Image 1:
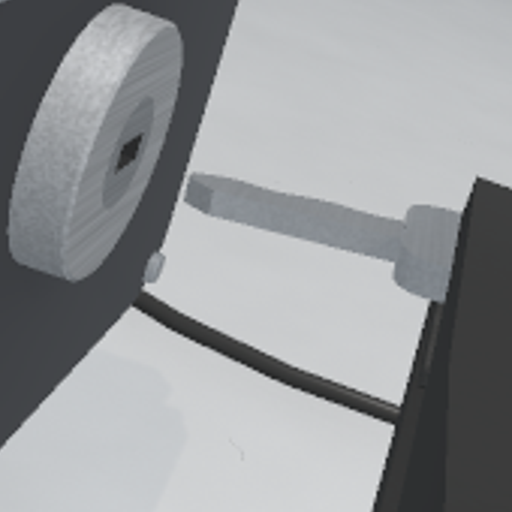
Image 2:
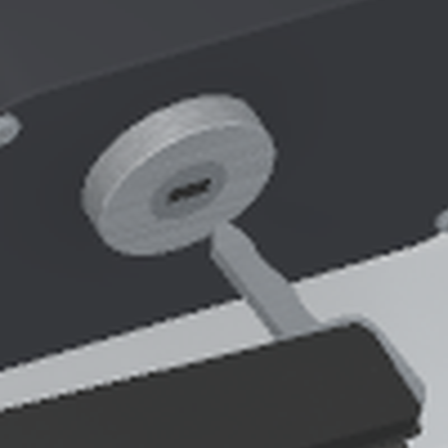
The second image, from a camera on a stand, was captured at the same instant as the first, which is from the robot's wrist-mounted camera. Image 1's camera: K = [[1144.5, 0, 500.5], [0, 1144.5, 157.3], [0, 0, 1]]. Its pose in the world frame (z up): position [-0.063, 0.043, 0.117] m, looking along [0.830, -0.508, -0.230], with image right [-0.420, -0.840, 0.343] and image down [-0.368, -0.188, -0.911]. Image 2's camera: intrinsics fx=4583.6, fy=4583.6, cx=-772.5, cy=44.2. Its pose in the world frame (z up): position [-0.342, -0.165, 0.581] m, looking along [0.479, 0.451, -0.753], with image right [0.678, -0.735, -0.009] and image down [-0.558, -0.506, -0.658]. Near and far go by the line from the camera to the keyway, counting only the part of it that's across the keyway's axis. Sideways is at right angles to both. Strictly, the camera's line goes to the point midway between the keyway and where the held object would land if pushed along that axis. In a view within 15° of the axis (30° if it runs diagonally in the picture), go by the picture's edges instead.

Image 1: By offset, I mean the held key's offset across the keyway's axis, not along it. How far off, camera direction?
2.5 mm too far from the camera.

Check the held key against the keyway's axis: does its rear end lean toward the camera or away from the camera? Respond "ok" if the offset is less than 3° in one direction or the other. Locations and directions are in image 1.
ok

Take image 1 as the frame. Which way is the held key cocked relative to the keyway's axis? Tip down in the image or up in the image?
Down

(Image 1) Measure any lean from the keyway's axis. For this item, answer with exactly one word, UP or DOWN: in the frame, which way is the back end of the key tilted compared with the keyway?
UP
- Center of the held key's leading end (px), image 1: [188, 186]
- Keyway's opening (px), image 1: [128, 152]
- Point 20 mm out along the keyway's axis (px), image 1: [319, 219]
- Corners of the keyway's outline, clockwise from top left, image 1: [122, 145], [143, 131], [135, 159], [113, 175]
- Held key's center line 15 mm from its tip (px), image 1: [331, 223]
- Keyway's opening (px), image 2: [188, 191]
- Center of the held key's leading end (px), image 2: [219, 228]
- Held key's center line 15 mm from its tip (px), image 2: [275, 301]
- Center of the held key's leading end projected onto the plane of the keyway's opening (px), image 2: [198, 196]
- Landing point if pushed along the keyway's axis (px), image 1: [130, 166]

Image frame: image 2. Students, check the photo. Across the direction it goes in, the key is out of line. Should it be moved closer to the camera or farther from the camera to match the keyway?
Closer

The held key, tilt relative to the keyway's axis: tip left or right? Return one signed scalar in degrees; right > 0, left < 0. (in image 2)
-5

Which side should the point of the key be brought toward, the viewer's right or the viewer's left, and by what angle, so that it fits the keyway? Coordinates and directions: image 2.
The viewer's right, 5°
